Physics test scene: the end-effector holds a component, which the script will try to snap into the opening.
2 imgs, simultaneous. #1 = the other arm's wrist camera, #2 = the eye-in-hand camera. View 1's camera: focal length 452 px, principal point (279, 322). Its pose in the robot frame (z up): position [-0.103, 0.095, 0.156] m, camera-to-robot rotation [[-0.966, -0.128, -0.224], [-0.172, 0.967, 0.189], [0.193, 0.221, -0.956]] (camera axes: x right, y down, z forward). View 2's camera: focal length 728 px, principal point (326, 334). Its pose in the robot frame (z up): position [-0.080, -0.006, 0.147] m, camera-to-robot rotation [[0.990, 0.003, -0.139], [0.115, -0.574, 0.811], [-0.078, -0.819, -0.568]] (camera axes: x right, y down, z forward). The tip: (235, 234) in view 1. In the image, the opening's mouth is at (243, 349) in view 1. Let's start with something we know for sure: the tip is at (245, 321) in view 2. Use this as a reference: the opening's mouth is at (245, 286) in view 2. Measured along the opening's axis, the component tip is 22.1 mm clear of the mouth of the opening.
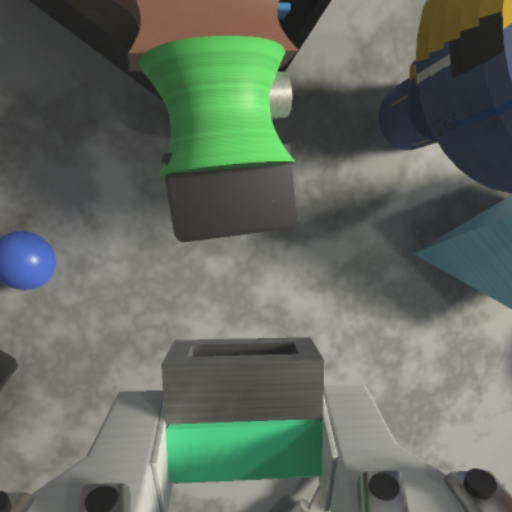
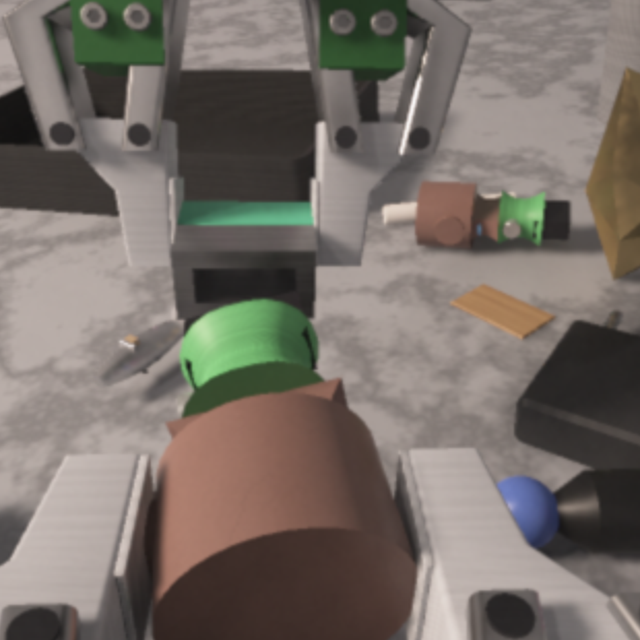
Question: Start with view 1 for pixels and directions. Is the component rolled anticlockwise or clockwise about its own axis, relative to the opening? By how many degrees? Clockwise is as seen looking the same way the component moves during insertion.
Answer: 13° anticlockwise

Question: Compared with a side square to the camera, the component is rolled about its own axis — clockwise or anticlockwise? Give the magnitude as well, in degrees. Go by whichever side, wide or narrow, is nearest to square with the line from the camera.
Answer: 12° anticlockwise

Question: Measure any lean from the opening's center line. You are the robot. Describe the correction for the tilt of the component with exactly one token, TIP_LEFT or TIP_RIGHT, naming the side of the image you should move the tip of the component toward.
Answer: TIP_LEFT

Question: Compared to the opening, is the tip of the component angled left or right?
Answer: Right.

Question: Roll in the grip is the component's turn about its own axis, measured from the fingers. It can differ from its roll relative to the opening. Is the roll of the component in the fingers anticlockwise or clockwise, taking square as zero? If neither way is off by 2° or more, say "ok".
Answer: anticlockwise

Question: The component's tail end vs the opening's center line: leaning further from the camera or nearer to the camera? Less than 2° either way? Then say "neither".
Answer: neither

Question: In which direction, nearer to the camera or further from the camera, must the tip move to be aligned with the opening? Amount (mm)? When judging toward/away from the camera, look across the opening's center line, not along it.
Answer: 6.0 mm further

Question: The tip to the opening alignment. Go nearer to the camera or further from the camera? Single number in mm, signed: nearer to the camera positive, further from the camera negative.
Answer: -6.0
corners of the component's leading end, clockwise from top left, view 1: (178, 240), (282, 227), (294, 228), (182, 242)
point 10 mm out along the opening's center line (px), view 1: (242, 298)
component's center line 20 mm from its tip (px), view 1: (219, 108)
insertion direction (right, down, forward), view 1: [0.00, 0.97, 0.22]
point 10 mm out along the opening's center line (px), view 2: (243, 312)
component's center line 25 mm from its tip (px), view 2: (259, 413)
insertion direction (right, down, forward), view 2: [-0.06, -0.57, 0.82]
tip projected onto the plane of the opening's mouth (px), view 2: (249, 260)
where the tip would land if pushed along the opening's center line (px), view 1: (238, 358)

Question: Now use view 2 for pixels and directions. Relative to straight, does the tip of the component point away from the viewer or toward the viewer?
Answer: away
